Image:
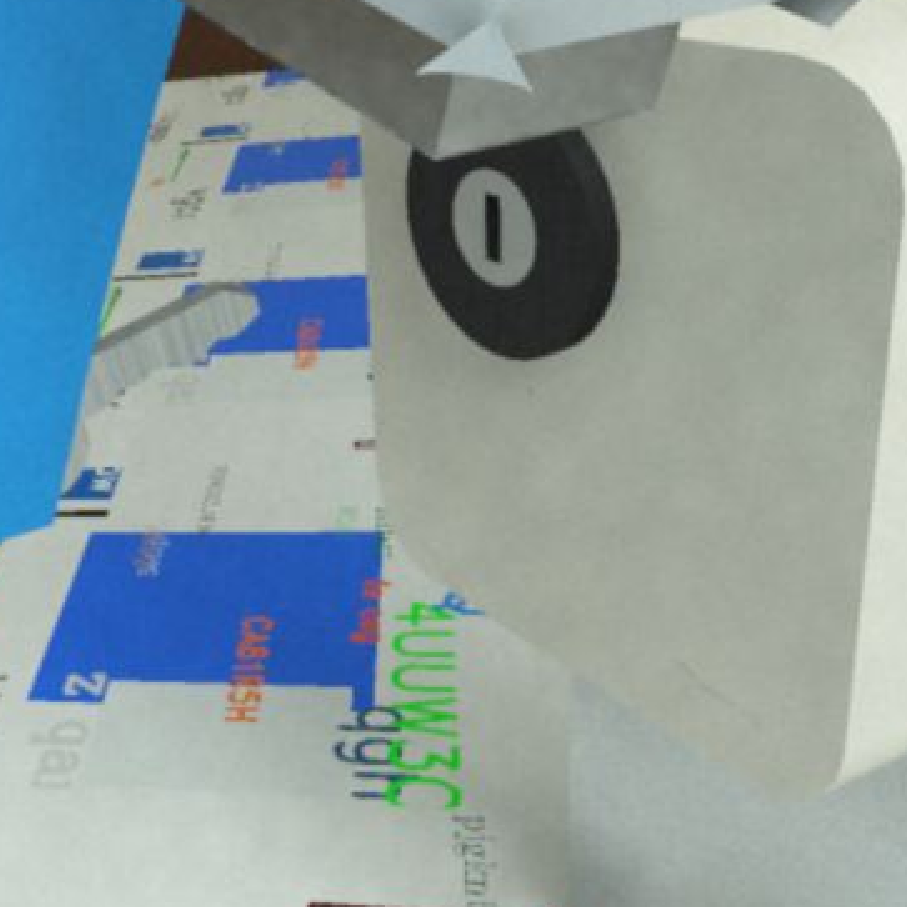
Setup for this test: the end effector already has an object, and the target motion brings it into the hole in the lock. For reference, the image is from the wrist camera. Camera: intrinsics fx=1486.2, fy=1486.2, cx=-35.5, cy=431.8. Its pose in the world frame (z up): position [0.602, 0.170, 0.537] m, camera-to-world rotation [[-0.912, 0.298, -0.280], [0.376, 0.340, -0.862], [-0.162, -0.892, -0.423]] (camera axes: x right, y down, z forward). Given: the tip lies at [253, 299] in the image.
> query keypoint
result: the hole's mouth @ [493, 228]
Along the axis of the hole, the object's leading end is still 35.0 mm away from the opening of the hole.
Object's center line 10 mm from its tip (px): [161, 345]
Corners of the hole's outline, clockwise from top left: [484, 192], [500, 196], [501, 264], [485, 259]
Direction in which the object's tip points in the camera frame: [0.89, -0.45, 0.03]
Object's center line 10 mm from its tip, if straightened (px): [163, 328]
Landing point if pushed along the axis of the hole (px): [544, 207]
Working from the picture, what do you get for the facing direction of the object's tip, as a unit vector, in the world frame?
[-0.96, 0.16, 0.24]
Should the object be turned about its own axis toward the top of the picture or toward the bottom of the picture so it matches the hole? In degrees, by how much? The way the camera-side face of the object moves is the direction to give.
14° up
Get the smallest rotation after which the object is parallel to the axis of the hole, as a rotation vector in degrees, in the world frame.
[0, -14, 9]
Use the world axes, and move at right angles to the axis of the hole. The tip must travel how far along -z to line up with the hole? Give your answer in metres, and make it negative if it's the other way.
0.0041
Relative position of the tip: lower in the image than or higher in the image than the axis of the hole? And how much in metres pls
0.0005 m higher
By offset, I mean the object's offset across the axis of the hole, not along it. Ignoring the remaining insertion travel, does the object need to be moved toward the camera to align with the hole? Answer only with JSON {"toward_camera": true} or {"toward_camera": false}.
{"toward_camera": false}
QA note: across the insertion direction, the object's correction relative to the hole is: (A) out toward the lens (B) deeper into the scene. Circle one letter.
B
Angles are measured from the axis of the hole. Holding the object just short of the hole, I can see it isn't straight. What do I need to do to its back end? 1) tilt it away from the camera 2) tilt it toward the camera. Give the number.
2
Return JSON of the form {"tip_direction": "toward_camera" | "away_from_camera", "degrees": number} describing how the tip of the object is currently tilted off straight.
{"tip_direction": "toward_camera", "degrees": 14}
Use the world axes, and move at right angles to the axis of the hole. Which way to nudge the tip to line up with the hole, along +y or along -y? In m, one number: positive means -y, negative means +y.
0.0079
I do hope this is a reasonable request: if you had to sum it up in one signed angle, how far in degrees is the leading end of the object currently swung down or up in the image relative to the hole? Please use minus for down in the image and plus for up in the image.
+9°
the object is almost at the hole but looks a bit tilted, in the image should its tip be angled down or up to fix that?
its tip should be angled down.
